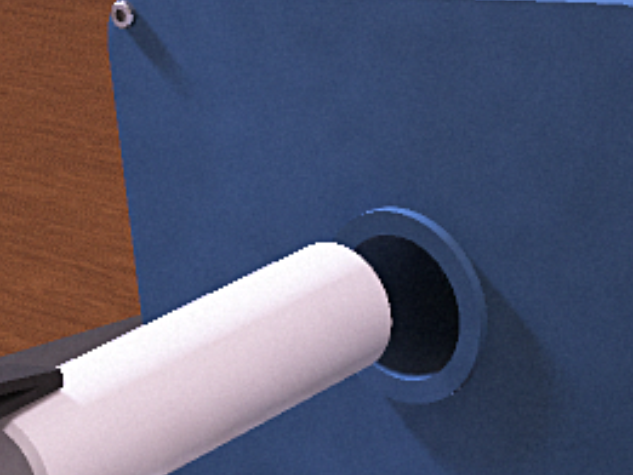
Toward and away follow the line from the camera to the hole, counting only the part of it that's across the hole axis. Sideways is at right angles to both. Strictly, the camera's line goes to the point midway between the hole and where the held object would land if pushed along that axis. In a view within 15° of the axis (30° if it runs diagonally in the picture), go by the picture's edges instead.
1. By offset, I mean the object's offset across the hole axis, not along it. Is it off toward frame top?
Yes
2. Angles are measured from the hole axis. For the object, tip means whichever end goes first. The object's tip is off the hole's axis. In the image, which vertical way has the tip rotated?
Up
